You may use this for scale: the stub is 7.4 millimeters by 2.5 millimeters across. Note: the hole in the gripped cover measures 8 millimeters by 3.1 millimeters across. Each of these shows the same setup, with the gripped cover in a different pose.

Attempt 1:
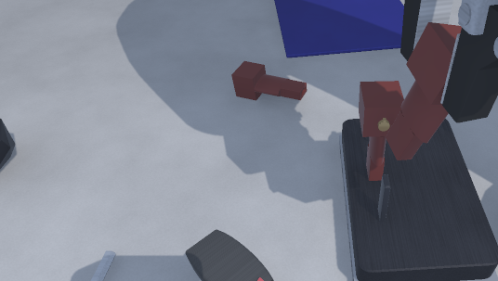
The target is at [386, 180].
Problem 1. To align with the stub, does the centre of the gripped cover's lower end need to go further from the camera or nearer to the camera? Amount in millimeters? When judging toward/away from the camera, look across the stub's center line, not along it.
1.8 mm nearer

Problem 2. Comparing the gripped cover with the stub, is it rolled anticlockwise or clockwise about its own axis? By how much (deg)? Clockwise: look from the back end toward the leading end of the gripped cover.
17° anticlockwise

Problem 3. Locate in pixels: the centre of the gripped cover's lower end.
[398, 148]

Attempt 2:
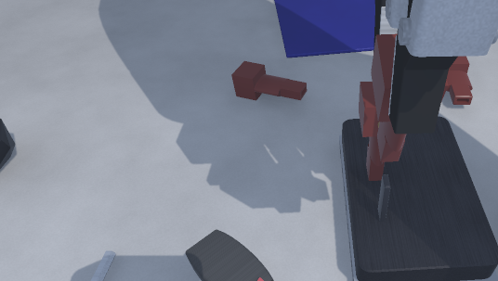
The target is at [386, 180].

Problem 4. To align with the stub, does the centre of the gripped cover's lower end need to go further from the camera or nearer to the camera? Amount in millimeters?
0.4 mm further

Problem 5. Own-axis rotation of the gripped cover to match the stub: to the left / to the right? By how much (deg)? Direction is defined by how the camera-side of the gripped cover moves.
1° left

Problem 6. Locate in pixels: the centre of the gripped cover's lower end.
[387, 148]

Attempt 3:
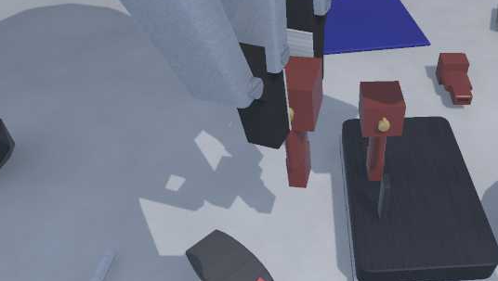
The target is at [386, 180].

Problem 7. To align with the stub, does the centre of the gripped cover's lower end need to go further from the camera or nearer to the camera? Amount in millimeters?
3.5 mm further

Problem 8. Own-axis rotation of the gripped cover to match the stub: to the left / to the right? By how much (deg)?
11° right

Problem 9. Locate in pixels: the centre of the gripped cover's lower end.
[300, 176]

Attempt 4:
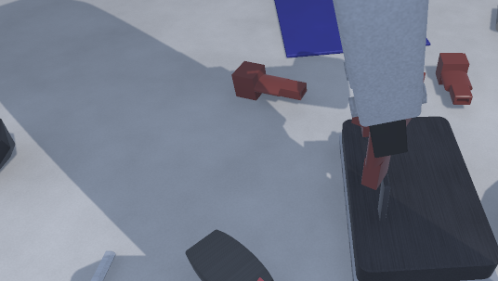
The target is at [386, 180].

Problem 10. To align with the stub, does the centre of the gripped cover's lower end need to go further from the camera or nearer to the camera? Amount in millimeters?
1.1 mm further

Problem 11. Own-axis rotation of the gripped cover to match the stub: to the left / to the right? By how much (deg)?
31° right

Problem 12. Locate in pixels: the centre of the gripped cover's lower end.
[374, 178]
